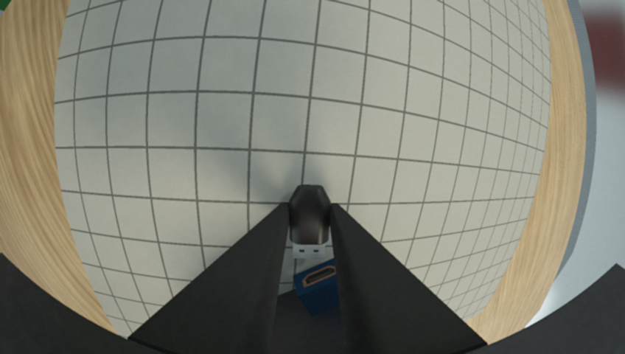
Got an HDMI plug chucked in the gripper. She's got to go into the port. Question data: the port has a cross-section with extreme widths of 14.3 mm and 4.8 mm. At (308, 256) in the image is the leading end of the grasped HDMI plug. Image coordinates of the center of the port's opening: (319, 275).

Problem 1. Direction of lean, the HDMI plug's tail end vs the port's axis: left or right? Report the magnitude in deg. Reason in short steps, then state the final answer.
Tip at (308, 256)
30 mm back along its center line: (309, 194)
If it were straight, that would be at (282, 201)
The difference has a component of 28.1 px right
At about 2.48 px/mm, that's 28.1 / 2.48 = 11.3 mm
Its tail end leans asin(11.3 / 30) = 22° that way, so its tip points left
Final answer: 22 degrees right
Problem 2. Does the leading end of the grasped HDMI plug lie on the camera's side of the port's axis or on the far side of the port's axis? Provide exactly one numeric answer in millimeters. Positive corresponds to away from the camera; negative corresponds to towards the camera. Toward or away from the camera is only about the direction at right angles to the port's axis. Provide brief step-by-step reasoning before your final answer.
Tip at (308, 256), port at (319, 275)
Gap along the axis ≈ 7.4 mm
Pushed straight in, it lands at (314, 267)
Its miss has a component of 9.6 px away from the camera
Scale that way ≈ 1.4 px/mm
Offset = 9.6 / 1.4 = 6.9 mm
Final answer: 6.9
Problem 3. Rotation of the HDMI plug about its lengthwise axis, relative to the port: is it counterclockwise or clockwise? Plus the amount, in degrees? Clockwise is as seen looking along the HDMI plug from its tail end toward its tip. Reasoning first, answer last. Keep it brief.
Across its tip, its midline runs from (293, 255) to (324, 256)
Matched to the port, that would run from (293, 257) to (323, 254)
So it's rolled about 12° clockwise
Final answer: 12 degrees clockwise
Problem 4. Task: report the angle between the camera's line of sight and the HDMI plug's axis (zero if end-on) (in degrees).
56
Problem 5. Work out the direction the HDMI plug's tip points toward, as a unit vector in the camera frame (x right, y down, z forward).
[-0.02, 0.97, 0.25]
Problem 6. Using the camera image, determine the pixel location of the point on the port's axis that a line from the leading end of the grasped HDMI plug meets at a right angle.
(313, 264)
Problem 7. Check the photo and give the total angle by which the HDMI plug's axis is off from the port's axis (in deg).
22
